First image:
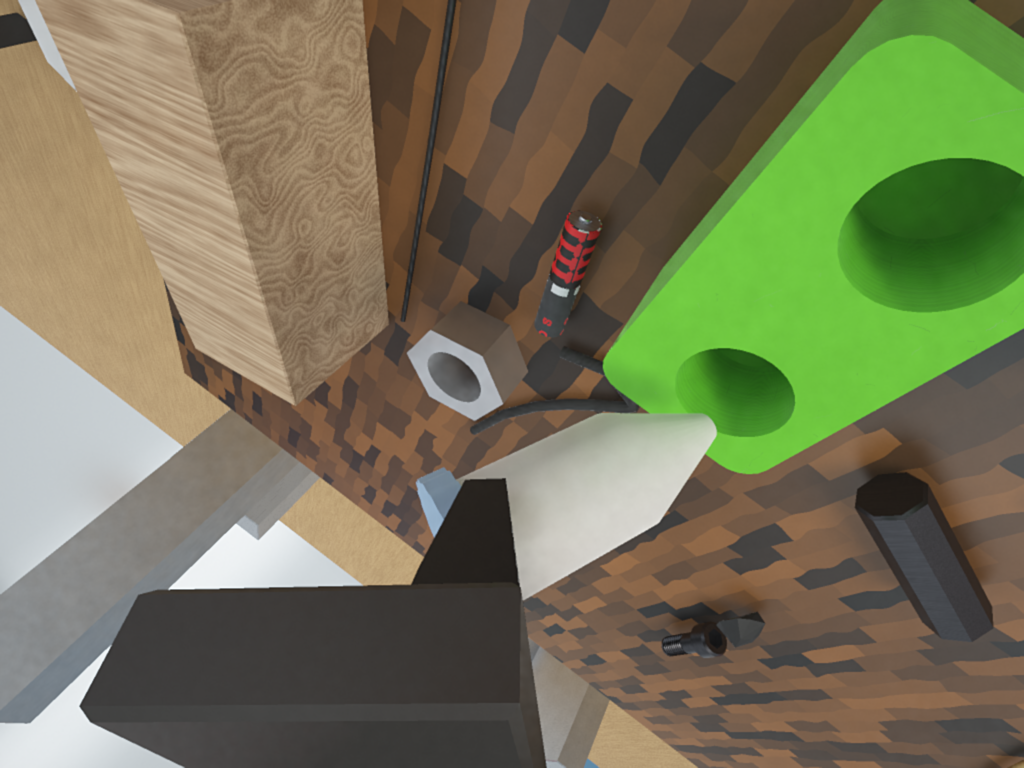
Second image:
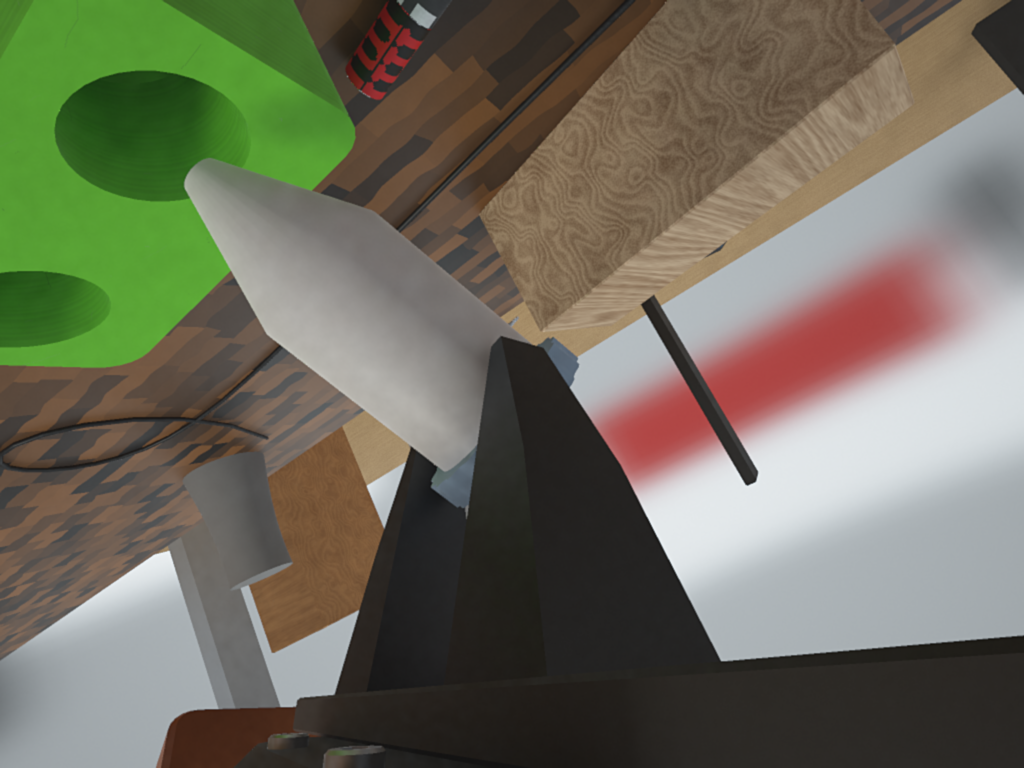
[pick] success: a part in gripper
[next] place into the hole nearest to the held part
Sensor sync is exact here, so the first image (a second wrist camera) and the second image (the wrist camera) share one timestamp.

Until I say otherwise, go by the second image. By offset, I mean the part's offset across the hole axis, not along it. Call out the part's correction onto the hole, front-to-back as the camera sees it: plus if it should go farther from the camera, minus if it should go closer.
+2 mm
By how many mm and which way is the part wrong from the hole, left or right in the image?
4 mm right
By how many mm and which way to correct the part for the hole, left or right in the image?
4 mm left
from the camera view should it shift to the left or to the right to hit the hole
to the left
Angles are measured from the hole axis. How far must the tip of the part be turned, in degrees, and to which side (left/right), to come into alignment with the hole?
30 degrees, right
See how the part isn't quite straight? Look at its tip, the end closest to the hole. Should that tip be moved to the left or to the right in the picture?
Right
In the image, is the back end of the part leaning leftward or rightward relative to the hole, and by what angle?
Rightward, 30°
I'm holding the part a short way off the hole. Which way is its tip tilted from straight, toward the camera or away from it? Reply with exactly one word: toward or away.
toward
